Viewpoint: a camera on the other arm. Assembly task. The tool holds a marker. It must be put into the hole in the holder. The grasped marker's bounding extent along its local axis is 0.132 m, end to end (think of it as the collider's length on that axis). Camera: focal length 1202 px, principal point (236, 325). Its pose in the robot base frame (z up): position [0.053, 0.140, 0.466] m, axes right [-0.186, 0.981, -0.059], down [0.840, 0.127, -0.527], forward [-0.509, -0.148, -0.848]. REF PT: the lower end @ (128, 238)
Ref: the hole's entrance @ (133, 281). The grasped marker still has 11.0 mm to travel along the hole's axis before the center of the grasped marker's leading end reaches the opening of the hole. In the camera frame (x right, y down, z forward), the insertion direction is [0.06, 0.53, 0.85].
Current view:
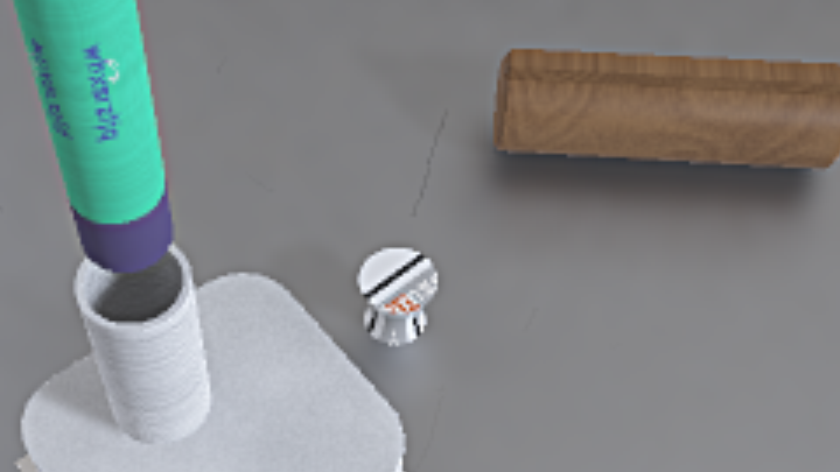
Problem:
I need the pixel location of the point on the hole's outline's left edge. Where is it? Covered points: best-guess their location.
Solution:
(83, 292)
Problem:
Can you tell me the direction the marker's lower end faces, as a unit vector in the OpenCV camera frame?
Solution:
[0.05, 0.53, 0.85]
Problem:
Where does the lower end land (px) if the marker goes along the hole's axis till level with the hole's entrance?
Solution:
(137, 278)
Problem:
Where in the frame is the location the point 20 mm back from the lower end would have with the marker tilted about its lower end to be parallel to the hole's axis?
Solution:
(108, 153)
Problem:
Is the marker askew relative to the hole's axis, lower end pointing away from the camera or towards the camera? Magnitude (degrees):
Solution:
0 deg
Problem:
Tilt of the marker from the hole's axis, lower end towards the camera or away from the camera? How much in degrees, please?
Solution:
0 deg
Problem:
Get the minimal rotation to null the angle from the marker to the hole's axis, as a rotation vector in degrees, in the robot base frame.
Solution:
[0, 0, 0]
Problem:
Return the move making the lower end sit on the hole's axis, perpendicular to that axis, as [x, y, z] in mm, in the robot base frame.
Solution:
[0.5, -0.6, 0.0]
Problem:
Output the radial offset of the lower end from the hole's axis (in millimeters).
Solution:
1
